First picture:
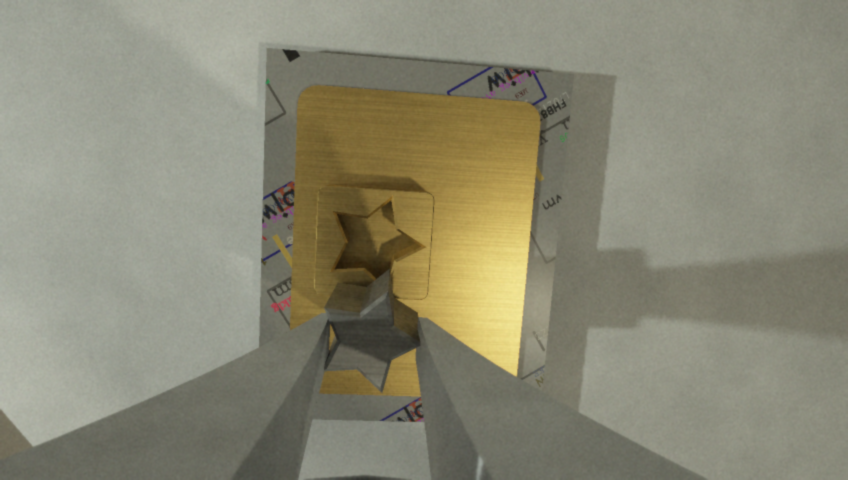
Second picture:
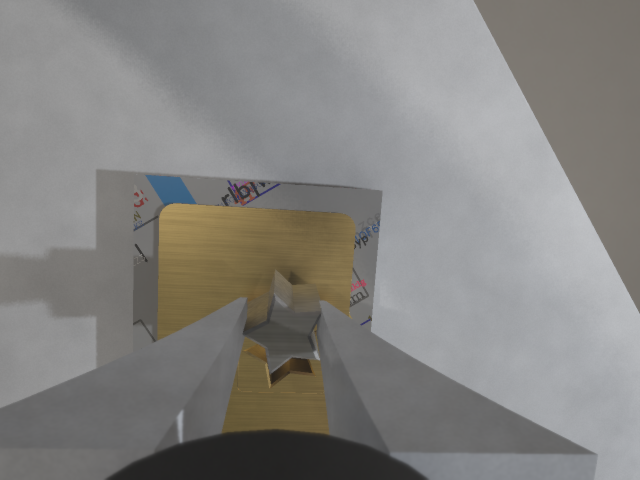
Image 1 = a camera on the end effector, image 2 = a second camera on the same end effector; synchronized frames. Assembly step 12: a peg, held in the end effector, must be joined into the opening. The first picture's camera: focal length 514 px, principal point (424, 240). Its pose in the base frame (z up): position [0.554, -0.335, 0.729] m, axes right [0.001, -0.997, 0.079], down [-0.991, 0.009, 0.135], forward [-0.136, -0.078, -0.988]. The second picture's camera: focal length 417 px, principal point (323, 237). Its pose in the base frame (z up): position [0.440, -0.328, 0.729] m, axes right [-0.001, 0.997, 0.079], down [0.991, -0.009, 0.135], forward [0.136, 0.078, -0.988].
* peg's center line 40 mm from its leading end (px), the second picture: (285, 333)
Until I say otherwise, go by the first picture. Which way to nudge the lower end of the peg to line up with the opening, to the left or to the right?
right
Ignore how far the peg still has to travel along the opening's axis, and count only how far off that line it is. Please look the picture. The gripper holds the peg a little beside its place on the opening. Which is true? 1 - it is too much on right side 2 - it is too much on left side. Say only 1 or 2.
2
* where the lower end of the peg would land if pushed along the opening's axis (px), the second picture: (284, 302)
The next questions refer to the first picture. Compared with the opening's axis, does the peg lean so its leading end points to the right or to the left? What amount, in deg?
right, 1.2°
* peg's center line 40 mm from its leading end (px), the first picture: (368, 340)
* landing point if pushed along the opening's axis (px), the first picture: (373, 309)
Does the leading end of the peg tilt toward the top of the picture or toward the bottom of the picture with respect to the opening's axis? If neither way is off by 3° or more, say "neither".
neither
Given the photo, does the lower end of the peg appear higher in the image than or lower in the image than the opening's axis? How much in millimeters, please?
lower, 26.2 mm
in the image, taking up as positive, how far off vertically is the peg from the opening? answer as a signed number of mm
-26.2 mm
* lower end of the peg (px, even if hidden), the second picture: (284, 302)
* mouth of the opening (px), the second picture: (284, 352)
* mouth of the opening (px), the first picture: (374, 244)
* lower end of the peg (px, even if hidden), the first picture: (373, 309)
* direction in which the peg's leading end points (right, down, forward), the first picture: [-0.06, -0.11, 0.99]
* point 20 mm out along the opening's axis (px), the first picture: (373, 252)
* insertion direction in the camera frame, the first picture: [-0.08, -0.14, 0.99]
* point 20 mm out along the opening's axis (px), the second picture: (283, 370)
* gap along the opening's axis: 0.6 mm
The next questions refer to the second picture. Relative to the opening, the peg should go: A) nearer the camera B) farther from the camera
B
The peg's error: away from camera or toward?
Toward the camera.
